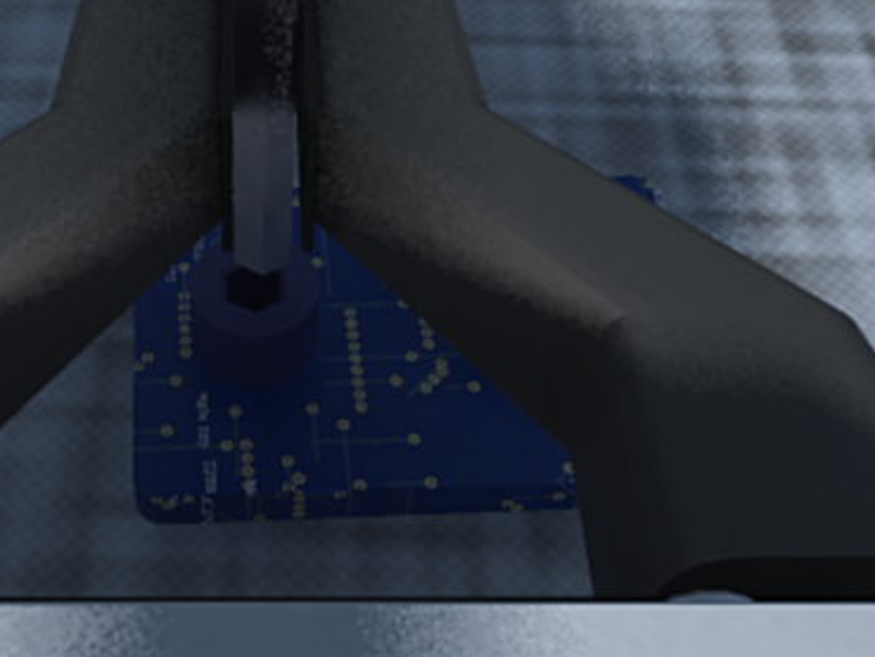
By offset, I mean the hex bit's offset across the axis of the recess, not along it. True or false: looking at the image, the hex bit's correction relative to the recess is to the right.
False
